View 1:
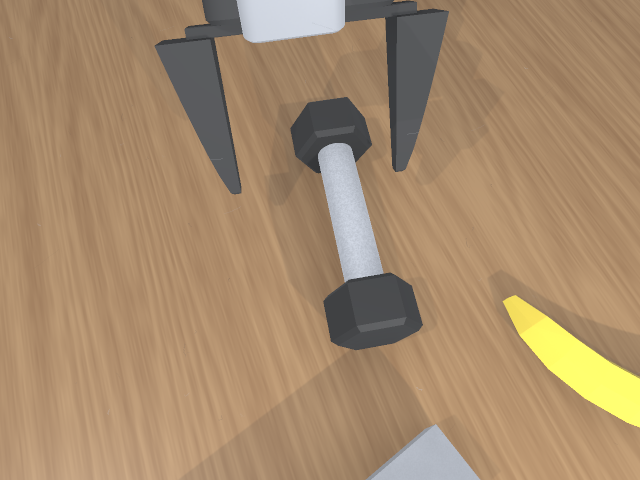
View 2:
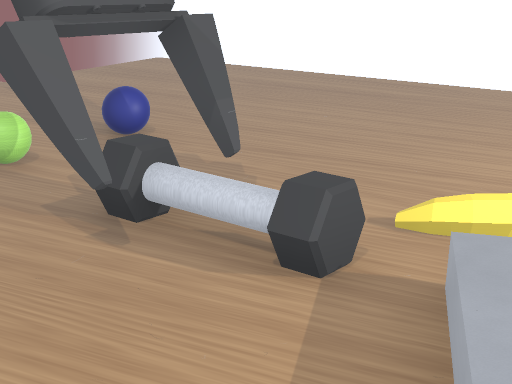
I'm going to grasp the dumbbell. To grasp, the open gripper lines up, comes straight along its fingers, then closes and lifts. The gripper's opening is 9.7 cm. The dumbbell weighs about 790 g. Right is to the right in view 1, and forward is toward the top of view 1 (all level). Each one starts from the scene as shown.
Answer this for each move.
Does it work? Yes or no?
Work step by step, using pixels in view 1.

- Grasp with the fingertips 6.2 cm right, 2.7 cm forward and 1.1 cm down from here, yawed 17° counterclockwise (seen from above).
Open fingertips: (347, 181) and (472, 129)
Their height above the table: 2.9 cm
Way in: a finger hits the dumbbell at (340, 165).
Answer: No

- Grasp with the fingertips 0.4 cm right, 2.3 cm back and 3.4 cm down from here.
Open fingertips: (252, 248) and (395, 227)
Their height above the table: 0.6 cm
Way in: clear.
The fingers overlap it by 3.8 cm from their tips.
Width at the pads: 2.4 cm
Once gripped, the pads press on it head-on.
Weight: about 790 g
Center of mass: (349, 216)
The pads can hold that.
Answer: Yes

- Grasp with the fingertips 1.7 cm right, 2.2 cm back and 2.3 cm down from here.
Open fingertips: (270, 239) and (417, 218)
Their height above the table: 1.7 cm
Way in: clear.
The fingers overlap it by 2.5 cm from their tips.
Width at the pads: 2.3 cm
Once gripped, the pads press on it head-on.
Weight: about 790 g
Center of mass: (349, 216)
The pads can hold that.
Answer: Yes

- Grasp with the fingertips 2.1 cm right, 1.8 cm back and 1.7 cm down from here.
Open fingertips: (277, 229) and (425, 208)
Their height above the table: 2.2 cm
Way in: clear.
The fingers overlap it by 1.9 cm from their tips.
Width at the pads: 2.3 cm
Once gripped, the pads press on it head-on.
Weight: about 790 g
Center of mass: (349, 216)
The pads can hold that.
Answer: Yes
